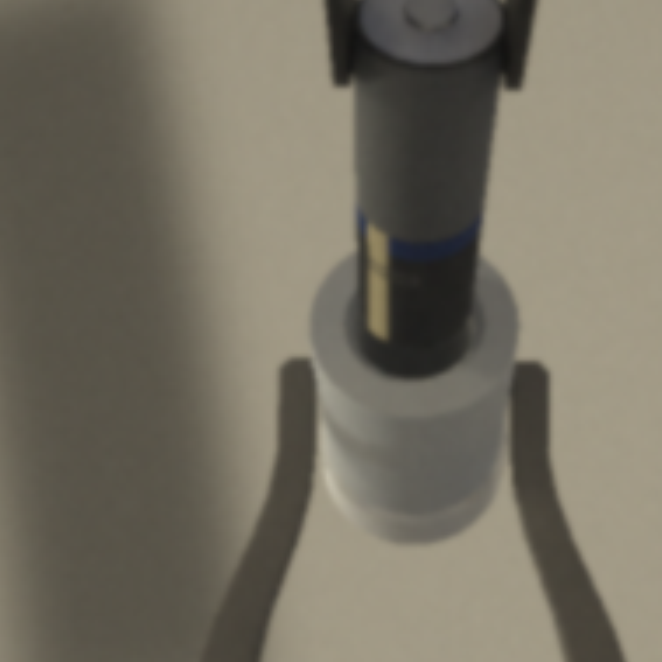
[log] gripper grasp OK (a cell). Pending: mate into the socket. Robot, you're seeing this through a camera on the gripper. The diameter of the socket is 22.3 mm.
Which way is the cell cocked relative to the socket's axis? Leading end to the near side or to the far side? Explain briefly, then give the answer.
If it were straight, the cell would be seen about 31° from end-on
It's seen about 33° from end-on
Its tail end leans 33 - 31 = 2° to the far side, so its leading end points to the near side
=> Near side
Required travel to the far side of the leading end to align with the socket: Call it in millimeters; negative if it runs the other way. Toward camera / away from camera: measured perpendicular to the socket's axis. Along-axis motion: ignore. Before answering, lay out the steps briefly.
Leading end at [415, 299], socket at [414, 321]
Gap along the axis ≈ 4.3 mm
Pushed straight in, it lands at [415, 311]
Its miss has a component of 10.0 px to the far side
Scale that way ≈ 4.64 px/mm
Offset = 10.0 / 4.64 = 2.2 mm
=> -2.2
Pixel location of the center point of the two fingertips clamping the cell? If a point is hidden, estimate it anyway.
[428, 56]
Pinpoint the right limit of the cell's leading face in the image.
[472, 300]
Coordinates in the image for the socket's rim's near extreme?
[413, 375]
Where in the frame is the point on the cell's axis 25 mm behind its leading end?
[419, 216]
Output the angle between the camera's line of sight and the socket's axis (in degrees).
30°
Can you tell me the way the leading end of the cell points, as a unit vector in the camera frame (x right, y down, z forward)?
[-0.12, 0.43, 0.90]
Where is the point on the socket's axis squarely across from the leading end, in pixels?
[414, 309]
